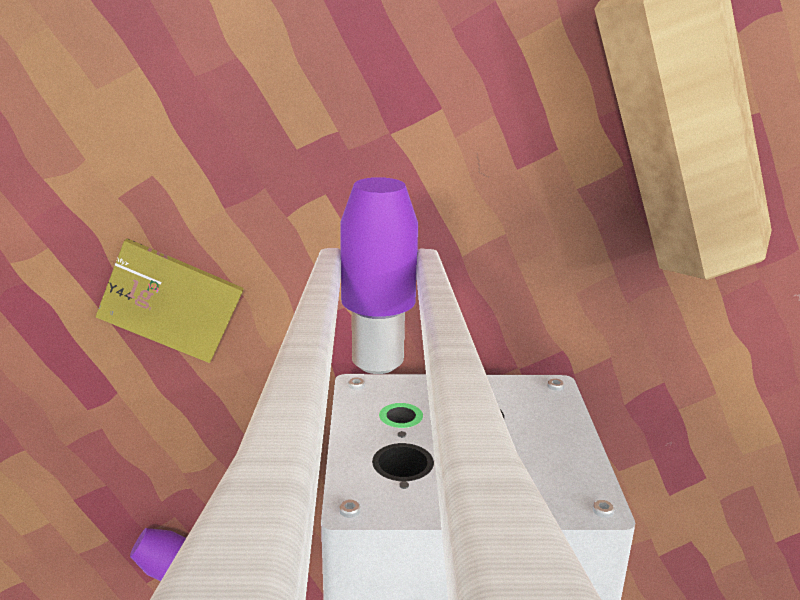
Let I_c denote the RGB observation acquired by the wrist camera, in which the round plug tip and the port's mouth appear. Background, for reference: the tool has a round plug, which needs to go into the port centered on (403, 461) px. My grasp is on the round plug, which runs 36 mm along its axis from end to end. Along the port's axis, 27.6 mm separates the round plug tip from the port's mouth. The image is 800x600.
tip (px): (377, 364)
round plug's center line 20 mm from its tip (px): (378, 270)
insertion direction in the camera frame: [-0.02, 0.90, 0.43]
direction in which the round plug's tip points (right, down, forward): [-0.02, 0.90, 0.43]
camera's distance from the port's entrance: 17.3 cm
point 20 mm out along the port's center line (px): (405, 382)
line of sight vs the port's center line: 53°
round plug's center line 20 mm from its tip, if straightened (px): (378, 270)
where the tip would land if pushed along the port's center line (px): (376, 478)

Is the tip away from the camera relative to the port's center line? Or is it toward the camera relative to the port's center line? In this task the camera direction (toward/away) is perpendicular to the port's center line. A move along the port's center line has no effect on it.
toward

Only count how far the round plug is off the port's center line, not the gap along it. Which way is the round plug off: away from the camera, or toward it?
toward

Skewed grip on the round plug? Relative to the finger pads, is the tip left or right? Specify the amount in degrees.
0°

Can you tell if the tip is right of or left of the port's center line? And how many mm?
5.5 mm left

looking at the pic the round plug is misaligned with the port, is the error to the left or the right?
to the left
